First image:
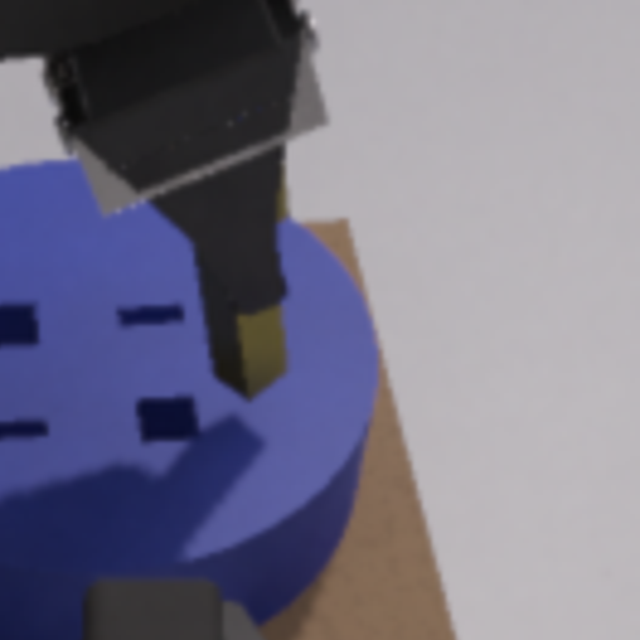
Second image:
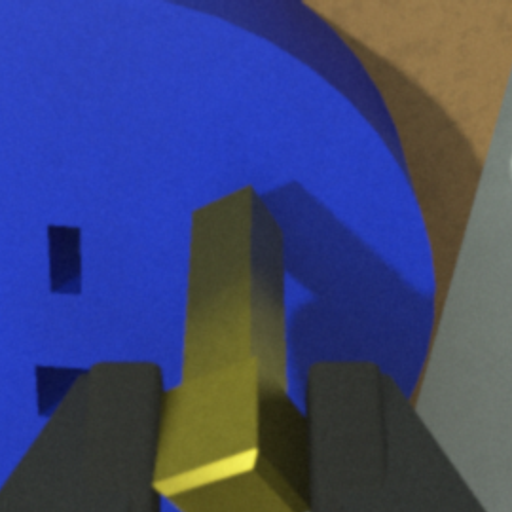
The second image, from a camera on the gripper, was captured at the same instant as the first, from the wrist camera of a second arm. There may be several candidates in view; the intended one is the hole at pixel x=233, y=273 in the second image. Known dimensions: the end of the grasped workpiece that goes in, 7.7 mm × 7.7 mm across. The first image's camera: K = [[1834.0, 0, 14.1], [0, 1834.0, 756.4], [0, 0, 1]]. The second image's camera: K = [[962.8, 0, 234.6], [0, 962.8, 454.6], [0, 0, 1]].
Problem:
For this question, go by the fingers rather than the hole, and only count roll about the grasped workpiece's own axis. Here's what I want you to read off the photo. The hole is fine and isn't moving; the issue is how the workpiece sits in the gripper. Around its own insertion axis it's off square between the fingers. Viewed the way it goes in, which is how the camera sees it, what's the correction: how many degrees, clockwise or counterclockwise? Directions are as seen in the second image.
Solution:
30 degrees clockwise

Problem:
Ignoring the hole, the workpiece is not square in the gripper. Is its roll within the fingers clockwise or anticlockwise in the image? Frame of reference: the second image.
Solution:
Anticlockwise

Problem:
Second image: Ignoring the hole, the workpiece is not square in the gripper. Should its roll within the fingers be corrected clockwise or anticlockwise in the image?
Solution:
Clockwise

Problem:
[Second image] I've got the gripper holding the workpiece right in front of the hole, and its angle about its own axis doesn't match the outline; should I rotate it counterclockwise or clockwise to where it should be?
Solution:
Rotate it 35° clockwise.

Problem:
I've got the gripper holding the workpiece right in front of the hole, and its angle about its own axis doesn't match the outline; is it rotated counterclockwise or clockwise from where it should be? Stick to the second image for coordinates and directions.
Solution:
It's rotated 35° counterclockwise from where it should be.

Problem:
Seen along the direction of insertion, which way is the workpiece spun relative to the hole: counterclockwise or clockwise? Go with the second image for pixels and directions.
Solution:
It's spun counterclockwise.

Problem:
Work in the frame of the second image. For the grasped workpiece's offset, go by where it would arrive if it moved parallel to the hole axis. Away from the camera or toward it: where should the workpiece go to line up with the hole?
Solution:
Away from it

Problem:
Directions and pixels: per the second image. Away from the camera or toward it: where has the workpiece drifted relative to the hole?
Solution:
Toward it

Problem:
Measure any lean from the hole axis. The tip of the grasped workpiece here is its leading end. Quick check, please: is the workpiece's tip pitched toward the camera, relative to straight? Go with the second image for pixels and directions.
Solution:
Yes

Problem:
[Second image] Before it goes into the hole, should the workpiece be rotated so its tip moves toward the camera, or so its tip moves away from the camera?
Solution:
It should be rotated so its tip moves away from the camera.

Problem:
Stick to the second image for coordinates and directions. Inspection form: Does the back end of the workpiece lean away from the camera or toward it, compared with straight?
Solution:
The back end leans 10° away from the camera.
